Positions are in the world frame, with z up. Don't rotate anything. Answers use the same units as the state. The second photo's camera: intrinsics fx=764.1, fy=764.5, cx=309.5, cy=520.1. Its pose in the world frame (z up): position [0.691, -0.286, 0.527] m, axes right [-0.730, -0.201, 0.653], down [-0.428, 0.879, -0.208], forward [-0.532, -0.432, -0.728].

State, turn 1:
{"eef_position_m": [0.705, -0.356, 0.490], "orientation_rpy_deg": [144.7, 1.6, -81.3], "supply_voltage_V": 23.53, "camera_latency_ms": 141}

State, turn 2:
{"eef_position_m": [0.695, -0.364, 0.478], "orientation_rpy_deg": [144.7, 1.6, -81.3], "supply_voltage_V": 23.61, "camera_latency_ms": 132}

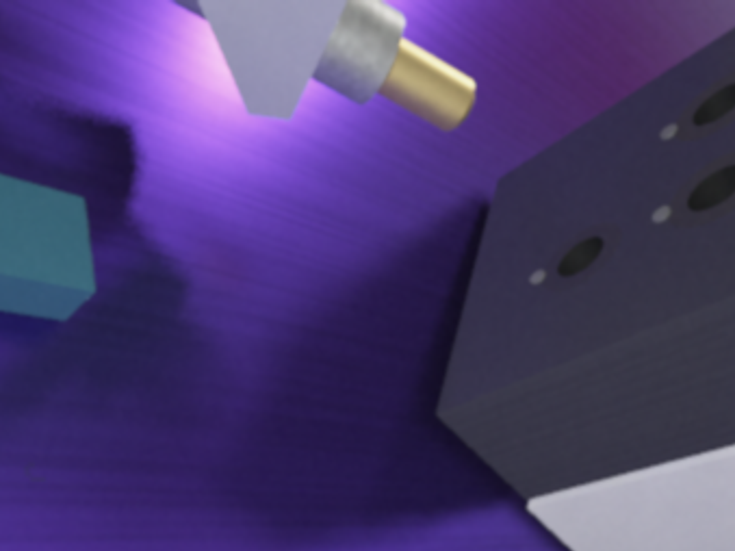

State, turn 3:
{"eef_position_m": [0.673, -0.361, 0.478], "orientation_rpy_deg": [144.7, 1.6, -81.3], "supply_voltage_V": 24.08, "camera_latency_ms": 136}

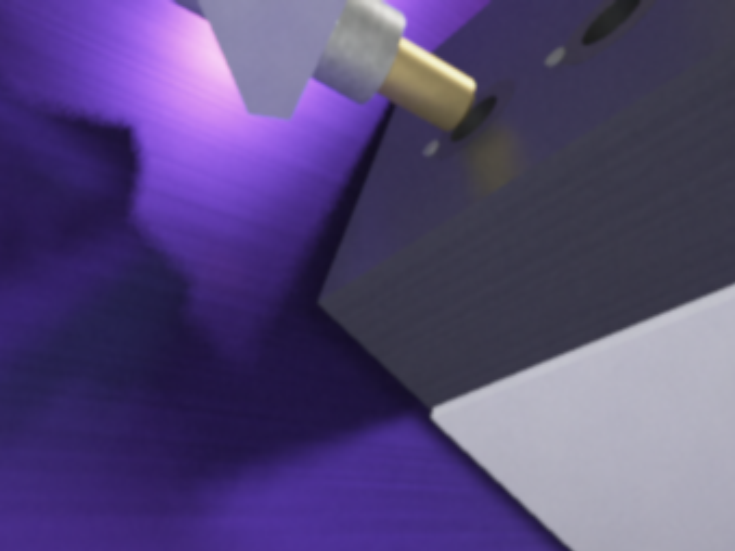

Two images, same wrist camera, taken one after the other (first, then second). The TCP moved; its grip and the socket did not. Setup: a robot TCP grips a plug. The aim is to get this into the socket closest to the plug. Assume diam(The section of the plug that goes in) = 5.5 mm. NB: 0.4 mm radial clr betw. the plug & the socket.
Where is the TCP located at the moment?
[0.673, -0.361, 0.478]
